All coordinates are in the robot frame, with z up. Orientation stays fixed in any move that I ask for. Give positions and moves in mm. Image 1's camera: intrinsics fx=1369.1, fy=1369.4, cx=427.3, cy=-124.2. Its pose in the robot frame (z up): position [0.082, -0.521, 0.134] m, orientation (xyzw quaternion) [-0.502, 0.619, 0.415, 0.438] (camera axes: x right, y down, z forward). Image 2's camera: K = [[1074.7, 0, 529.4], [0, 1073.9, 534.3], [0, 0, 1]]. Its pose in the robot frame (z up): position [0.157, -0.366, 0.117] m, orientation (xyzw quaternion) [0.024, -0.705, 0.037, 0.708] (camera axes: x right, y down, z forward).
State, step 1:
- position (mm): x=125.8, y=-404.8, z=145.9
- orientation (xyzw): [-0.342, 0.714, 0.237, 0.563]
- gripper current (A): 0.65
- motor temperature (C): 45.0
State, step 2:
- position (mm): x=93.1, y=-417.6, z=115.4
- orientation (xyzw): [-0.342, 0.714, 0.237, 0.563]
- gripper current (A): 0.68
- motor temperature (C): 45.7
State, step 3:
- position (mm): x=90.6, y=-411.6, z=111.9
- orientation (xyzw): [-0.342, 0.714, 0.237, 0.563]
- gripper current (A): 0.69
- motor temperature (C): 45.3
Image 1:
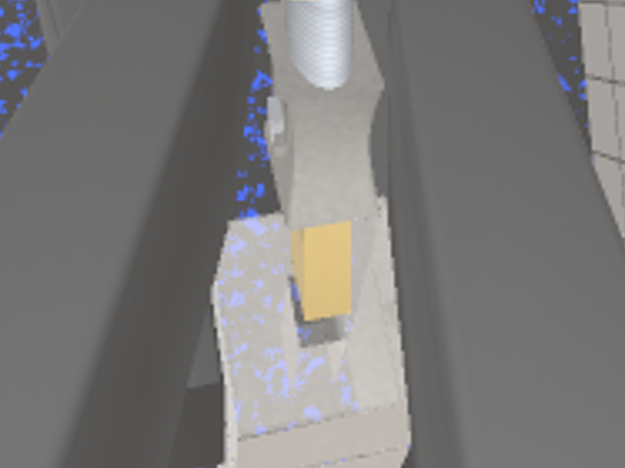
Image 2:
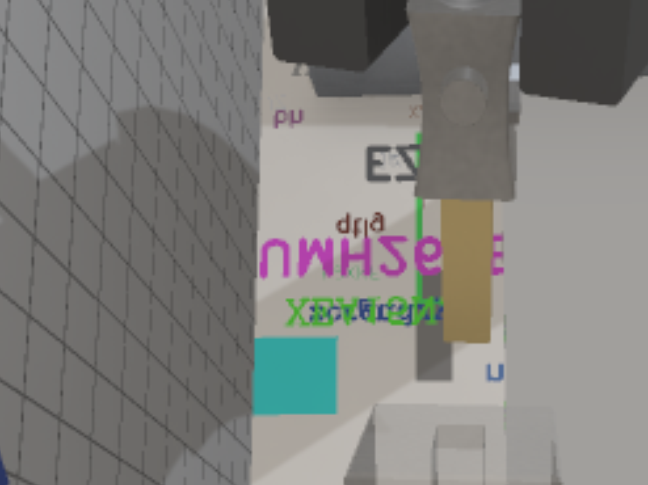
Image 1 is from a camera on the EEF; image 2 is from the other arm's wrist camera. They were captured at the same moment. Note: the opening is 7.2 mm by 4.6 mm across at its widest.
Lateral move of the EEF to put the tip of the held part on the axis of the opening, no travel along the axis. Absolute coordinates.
x=92.3, y=-410.7, z=111.2
